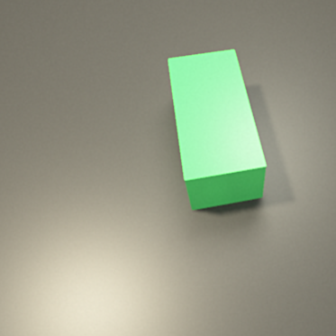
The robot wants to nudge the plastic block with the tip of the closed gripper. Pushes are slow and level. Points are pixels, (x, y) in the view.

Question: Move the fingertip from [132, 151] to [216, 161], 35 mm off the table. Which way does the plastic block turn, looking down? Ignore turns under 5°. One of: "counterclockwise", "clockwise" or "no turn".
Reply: counterclockwise

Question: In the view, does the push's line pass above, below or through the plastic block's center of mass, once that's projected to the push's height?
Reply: Below it

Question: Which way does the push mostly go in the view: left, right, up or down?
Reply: right
